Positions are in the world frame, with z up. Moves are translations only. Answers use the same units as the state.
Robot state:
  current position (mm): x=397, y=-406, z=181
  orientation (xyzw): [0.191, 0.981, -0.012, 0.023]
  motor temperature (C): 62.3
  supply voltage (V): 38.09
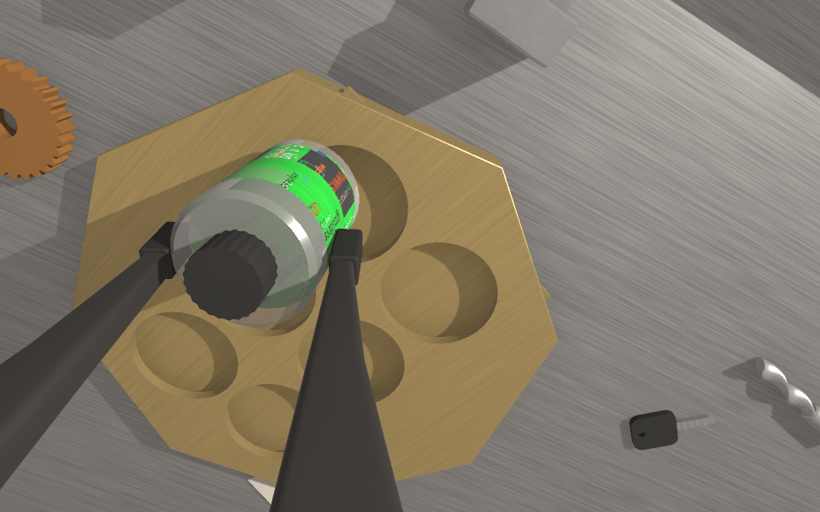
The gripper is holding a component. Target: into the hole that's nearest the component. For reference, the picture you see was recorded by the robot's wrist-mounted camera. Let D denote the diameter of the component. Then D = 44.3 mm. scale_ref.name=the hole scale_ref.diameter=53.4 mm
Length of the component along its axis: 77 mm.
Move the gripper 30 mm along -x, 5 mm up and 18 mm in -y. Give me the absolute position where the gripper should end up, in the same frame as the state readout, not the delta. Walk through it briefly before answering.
Now at x=397, y=-406, z=181
Move by x=-30, y=-18, z=5
x: 397 - 30 = 367
y: -406 - 18 = -424
z: 181 + 5 = 186
Answer: x=367, y=-424, z=186
